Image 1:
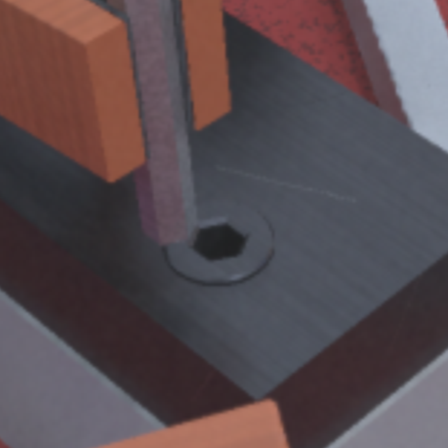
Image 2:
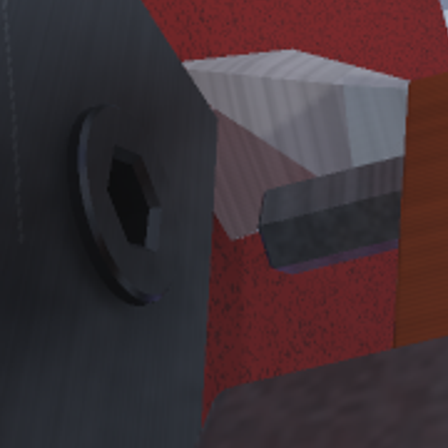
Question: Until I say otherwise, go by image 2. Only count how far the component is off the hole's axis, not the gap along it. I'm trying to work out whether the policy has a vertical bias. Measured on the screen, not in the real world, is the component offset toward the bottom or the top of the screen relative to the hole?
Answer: Bottom
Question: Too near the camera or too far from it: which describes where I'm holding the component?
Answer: Too far from it.
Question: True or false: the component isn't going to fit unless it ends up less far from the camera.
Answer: True
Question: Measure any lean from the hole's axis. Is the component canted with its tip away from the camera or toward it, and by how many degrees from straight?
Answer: Tip away from the camera, 5°
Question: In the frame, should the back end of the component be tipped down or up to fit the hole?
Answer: up
